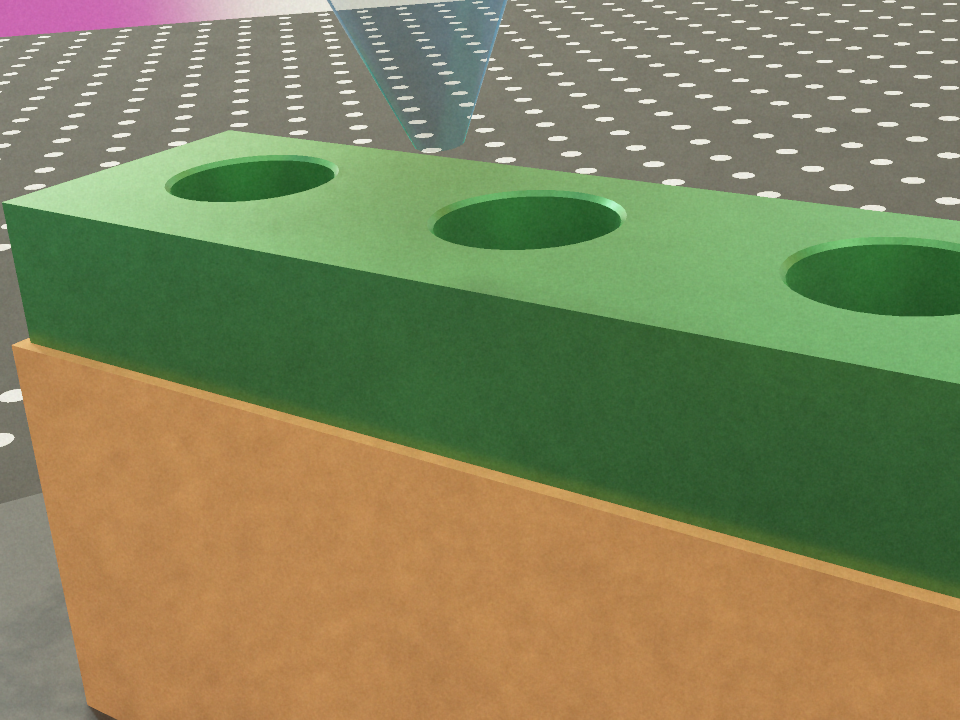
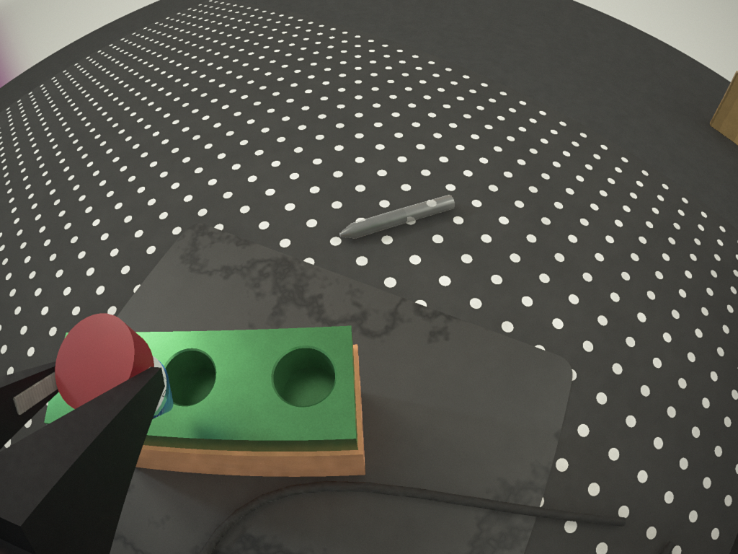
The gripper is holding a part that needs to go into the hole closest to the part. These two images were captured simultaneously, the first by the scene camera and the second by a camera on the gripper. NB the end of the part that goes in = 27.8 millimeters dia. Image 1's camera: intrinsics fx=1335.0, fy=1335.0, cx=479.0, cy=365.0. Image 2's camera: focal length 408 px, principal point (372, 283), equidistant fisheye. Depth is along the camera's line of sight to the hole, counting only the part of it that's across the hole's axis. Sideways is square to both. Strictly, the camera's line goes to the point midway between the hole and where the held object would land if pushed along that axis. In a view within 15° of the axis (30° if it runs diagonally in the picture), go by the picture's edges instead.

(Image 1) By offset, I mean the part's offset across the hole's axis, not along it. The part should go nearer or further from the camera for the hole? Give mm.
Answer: Further, 16 mm.
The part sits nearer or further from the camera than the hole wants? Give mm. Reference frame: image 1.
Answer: Nearer, 16 mm.
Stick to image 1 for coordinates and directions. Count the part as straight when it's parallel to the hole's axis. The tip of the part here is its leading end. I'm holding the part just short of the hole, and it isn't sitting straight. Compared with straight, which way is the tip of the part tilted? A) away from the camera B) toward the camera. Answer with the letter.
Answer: A
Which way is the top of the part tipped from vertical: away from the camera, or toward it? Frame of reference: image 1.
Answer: toward
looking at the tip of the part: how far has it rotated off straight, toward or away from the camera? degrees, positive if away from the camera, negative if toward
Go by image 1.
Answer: +4°
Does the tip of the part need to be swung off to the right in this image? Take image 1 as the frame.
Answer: No.
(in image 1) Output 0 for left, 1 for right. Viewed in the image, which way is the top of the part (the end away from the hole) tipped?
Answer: 0
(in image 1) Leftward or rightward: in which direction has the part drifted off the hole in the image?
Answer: Leftward
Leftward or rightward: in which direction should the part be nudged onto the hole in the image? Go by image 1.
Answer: Rightward
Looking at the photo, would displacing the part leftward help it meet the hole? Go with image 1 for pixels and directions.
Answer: No
